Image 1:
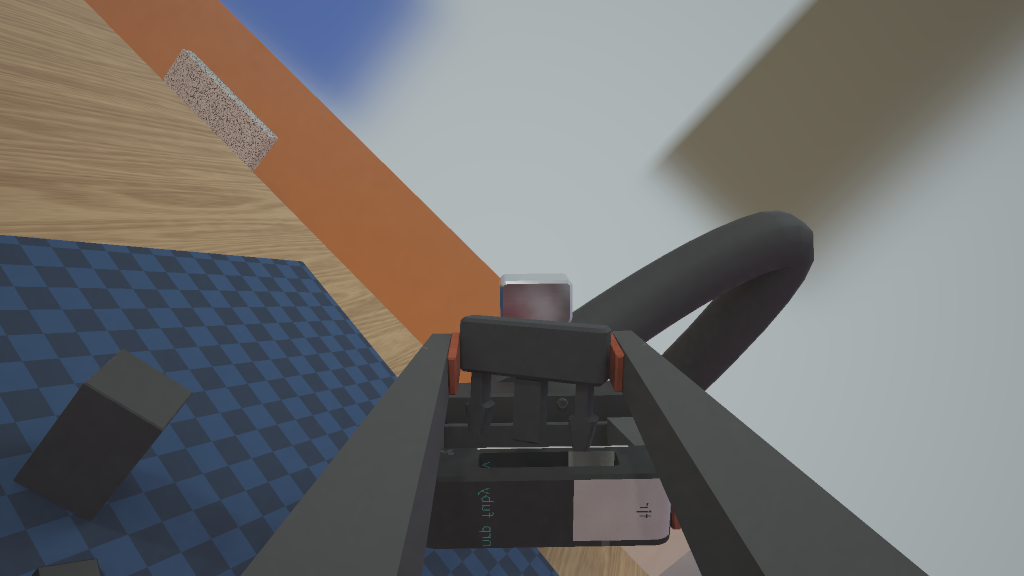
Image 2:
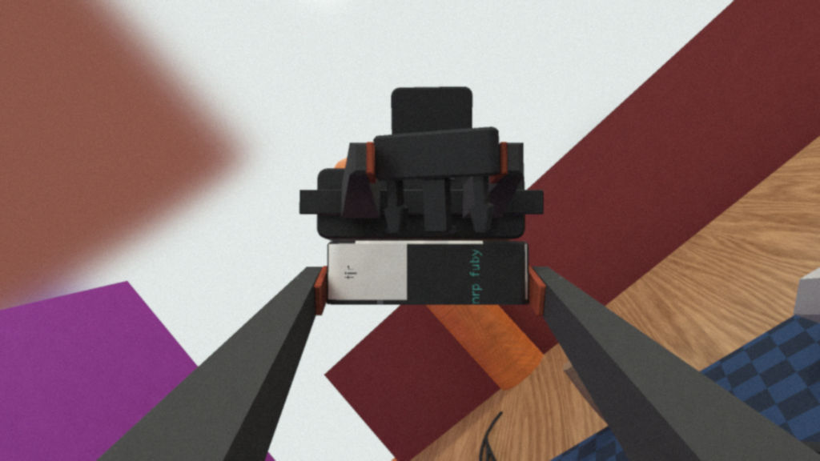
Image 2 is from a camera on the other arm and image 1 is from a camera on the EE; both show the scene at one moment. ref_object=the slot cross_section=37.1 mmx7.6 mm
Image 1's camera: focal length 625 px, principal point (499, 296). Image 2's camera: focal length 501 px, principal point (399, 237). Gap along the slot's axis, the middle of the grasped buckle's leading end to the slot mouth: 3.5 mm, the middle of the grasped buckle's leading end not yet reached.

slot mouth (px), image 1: (548, 459)
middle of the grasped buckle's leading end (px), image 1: (529, 439)
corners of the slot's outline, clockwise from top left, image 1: (478, 453), (615, 450), (620, 465), (478, 467)
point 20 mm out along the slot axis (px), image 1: (548, 390)
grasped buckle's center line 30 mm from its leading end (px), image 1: (533, 329)
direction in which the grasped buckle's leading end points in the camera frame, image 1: [-0.04, 1.00, 0.08]
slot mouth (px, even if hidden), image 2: (423, 241)
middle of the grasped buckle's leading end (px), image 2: (438, 230)
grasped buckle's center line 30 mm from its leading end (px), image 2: (434, 139)
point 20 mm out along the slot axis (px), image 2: (423, 183)
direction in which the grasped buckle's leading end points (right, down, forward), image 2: [0.05, 0.99, 0.14]
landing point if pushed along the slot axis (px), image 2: (438, 241)
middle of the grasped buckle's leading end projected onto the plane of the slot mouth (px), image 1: (529, 450)
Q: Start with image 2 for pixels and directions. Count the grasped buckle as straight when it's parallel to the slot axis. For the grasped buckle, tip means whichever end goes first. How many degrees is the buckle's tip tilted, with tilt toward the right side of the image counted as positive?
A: 2°
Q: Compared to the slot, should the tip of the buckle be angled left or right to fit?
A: Left.
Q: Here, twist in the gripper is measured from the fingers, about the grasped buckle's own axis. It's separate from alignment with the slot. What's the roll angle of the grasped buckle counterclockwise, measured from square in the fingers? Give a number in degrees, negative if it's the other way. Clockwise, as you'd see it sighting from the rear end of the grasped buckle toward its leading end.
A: -21
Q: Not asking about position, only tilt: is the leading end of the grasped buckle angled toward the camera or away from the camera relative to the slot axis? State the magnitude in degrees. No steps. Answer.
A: away, 11°
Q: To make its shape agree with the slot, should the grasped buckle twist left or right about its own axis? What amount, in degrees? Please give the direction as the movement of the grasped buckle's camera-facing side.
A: right, 21°
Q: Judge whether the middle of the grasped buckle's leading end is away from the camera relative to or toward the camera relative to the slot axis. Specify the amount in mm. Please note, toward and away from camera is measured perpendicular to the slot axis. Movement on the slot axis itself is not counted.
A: toward, 4.3 mm
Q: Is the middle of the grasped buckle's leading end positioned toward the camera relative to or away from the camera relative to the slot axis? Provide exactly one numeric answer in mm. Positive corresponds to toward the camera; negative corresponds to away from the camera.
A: 4.3
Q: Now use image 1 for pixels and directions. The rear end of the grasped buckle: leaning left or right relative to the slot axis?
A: right
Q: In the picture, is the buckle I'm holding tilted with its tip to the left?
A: Yes
